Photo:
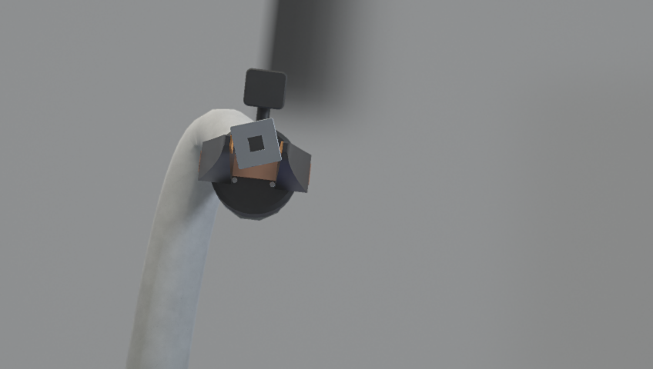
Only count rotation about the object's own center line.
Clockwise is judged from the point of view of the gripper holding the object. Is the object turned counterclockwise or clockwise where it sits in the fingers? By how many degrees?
clockwise, 18.8 degrees
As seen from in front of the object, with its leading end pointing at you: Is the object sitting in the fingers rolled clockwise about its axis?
no
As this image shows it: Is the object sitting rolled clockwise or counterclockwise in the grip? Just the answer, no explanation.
counterclockwise
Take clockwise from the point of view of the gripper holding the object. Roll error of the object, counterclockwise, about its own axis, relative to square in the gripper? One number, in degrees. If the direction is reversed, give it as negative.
-18.8
